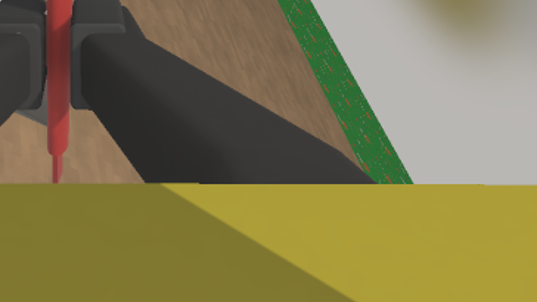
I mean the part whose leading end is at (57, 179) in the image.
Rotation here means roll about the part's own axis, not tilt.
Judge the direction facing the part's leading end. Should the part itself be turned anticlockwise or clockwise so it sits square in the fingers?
Clockwise
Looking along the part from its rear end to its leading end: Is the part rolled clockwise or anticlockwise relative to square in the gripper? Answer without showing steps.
Clockwise
